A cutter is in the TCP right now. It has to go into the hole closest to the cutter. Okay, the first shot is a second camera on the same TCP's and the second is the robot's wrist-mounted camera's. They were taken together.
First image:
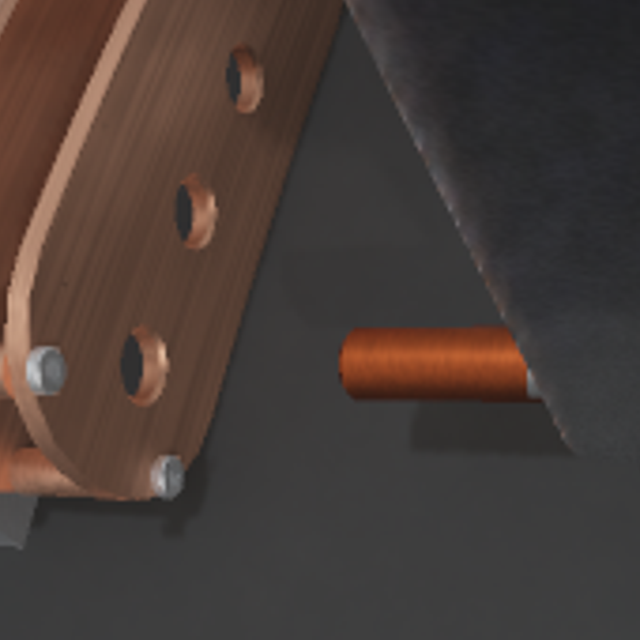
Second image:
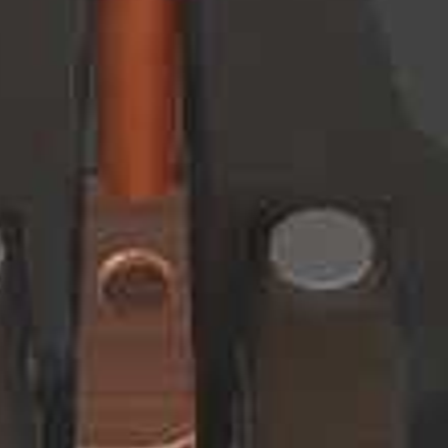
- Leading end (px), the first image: [351, 364]
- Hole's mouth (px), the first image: [144, 365]
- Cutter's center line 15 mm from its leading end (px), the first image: [505, 364]
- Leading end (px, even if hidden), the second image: [135, 175]
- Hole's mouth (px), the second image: [136, 283]
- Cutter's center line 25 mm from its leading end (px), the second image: [135, 17]
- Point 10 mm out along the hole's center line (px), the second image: [136, 240]
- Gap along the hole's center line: 23.2 mm
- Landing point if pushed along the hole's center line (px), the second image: [135, 283]
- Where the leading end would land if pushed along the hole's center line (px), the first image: [144, 365]
